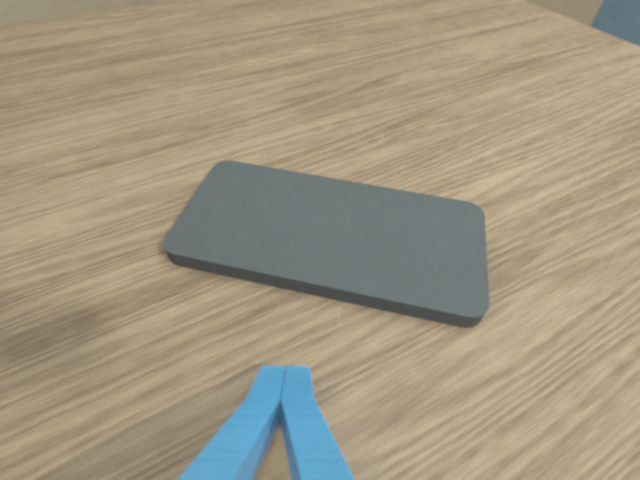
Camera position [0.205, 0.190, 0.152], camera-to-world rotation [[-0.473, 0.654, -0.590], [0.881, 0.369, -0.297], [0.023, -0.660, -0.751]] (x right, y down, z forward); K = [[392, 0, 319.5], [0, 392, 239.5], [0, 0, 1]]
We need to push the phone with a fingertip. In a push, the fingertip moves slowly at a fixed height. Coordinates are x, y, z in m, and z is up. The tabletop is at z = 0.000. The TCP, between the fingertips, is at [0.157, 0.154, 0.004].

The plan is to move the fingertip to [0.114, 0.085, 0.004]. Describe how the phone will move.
It slides, and turns clockwise by about 15° (seen from above).
